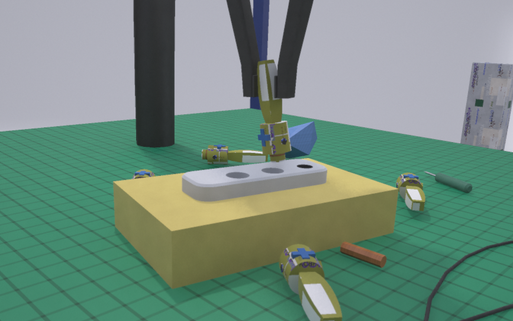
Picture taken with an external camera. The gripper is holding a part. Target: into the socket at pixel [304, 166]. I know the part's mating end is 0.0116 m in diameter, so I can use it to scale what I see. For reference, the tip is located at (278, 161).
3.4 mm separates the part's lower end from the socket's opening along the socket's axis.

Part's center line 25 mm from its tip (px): (274, 128)
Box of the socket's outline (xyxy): [296, 164, 312, 168]
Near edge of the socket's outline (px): (304, 168)
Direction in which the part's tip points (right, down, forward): [0.13, 0.97, 0.19]
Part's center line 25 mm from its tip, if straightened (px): (279, 128)
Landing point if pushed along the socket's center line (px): (277, 165)
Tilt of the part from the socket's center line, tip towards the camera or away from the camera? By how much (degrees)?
4 degrees towards
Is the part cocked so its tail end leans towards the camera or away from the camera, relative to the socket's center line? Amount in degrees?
4 degrees away
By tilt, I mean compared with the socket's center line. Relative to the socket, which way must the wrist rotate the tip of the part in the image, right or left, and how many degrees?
Left, 10 degrees
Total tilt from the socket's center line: 10 degrees
